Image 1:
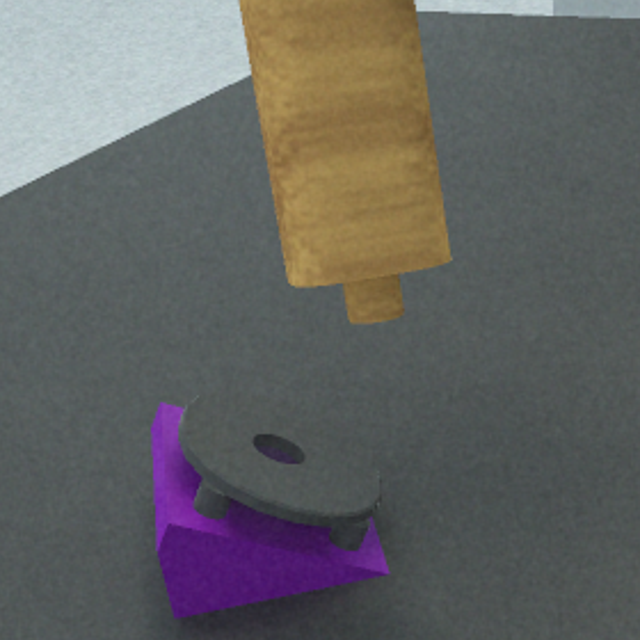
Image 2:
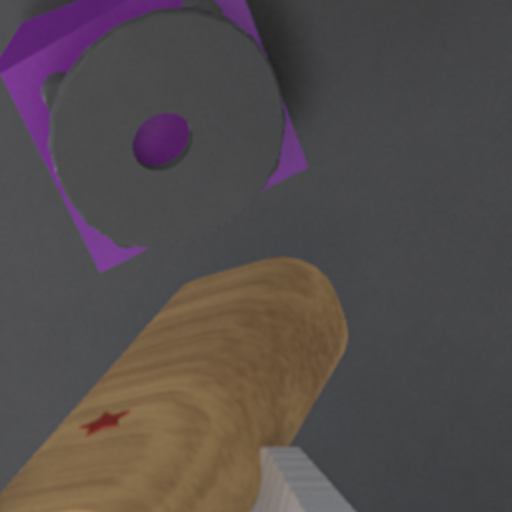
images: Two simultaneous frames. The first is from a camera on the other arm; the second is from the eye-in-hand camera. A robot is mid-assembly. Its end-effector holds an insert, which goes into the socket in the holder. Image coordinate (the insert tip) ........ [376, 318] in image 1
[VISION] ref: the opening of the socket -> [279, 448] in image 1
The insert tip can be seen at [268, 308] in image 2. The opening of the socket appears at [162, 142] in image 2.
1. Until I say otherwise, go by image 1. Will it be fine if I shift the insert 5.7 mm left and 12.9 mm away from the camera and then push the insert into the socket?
Not yet. Swing the insert's rear end 31 degrees right and 9 degrees toward the camera, pivoting on its leading end. Then make that move, and slide it straight in.
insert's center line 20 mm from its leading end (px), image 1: [353, 168]
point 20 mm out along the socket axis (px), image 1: [325, 335]
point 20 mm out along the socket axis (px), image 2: [198, 196]
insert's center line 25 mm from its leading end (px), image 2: [207, 392]
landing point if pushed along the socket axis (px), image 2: [207, 215]
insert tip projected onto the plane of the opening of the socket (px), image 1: [299, 499]
